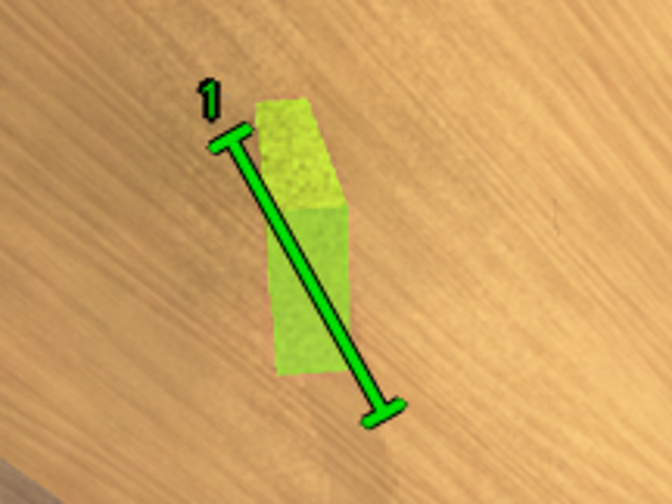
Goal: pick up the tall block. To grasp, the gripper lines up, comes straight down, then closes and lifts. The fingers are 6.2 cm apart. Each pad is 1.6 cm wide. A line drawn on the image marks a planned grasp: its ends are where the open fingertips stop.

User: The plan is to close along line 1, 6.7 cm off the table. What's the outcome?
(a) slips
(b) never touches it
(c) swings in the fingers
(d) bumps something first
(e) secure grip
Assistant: e
